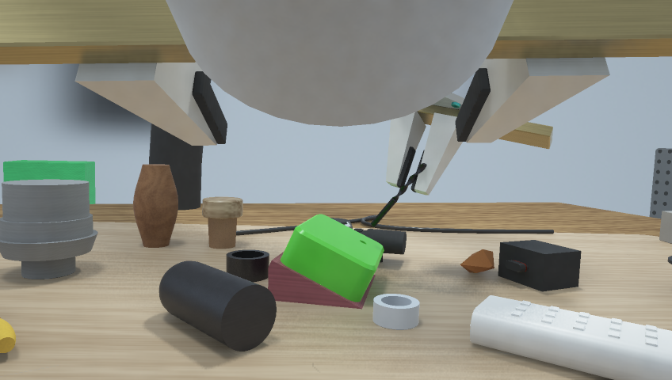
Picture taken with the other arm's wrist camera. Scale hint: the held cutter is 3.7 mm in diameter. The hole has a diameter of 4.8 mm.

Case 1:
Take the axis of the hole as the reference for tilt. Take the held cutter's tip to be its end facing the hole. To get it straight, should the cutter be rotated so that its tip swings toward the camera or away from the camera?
Toward the camera
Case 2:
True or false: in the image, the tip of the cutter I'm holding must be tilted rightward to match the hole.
True
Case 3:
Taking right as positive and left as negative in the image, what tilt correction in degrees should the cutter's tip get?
12°
